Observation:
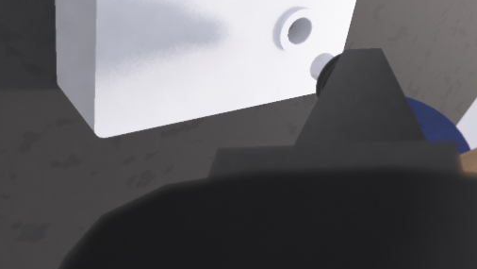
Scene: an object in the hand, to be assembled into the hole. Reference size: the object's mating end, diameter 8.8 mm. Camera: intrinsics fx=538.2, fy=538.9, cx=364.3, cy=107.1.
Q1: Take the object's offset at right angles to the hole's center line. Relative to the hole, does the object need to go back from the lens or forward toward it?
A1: Back from the lens, 0.8 mm.

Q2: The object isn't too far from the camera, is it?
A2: No, it isn't.

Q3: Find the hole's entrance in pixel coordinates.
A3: (300, 31)

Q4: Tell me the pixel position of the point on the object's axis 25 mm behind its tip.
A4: (379, 108)

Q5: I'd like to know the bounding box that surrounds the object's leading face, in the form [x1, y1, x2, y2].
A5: [309, 52, 331, 78]

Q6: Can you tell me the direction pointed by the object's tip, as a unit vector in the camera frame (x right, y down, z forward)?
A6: [-0.68, -0.50, 0.54]

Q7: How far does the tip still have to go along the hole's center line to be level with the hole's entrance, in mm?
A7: 15.2 mm

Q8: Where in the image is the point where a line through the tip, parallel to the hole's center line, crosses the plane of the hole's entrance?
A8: (289, 42)
